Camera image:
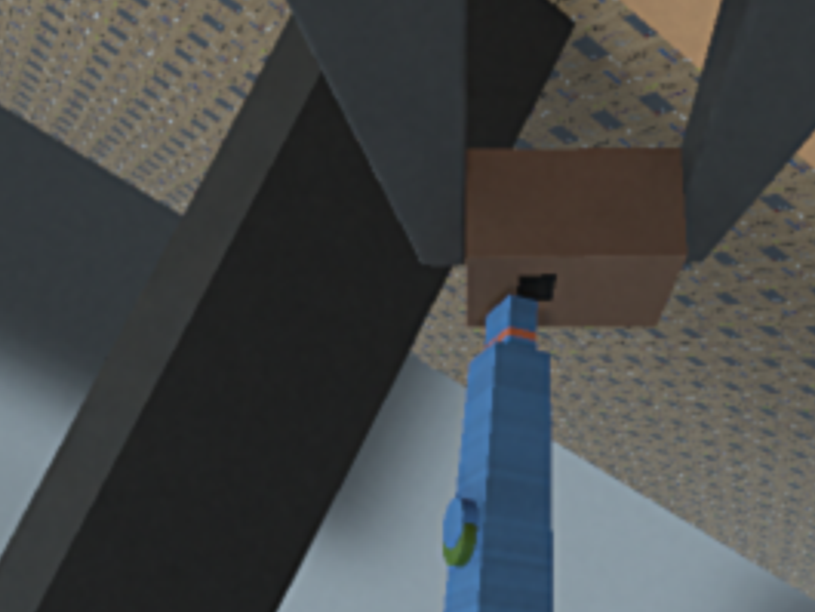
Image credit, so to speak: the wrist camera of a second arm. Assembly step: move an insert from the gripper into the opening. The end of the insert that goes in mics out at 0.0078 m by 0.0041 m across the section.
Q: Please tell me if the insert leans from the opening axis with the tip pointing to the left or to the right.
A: right

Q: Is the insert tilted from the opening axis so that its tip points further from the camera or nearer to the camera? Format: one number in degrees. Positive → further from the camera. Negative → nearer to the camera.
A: 2

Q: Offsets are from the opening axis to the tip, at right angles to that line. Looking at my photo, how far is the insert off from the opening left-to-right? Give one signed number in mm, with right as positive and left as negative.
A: -3.4 mm

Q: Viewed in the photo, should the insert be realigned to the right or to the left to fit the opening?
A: Right

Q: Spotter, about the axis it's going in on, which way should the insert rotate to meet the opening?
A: Counterclockwise

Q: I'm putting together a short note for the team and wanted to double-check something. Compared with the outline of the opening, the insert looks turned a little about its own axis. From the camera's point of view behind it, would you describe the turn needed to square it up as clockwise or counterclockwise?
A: Counterclockwise
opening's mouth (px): (535, 288)
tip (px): (511, 308)
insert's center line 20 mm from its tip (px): (505, 444)
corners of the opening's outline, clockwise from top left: (518, 274), (557, 274), (552, 301), (515, 301)
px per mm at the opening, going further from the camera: 3.0
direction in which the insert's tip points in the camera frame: [0.06, -0.96, 0.27]
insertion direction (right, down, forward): [0.00, -0.97, 0.25]
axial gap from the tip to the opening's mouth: 0.30 cm
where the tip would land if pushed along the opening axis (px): (511, 288)
